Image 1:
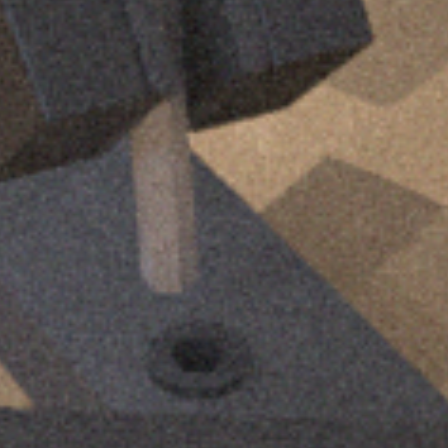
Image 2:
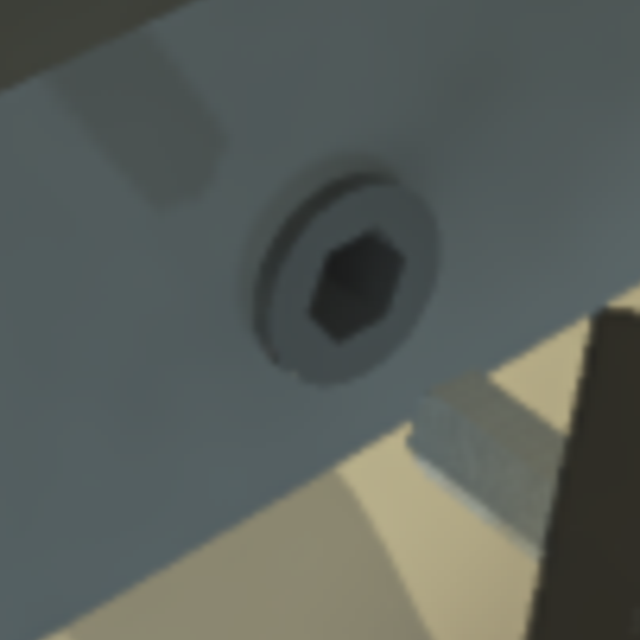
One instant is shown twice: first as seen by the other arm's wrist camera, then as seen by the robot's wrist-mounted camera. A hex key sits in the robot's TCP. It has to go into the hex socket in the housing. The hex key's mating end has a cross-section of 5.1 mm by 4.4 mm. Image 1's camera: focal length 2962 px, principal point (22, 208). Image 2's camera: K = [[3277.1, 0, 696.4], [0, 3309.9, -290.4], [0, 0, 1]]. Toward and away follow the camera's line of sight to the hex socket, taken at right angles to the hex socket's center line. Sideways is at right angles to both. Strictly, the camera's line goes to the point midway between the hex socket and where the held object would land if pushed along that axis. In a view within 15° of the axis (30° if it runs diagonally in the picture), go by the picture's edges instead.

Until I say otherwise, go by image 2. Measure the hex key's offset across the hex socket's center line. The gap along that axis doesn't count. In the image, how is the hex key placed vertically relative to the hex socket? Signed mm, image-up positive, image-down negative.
-3 mm
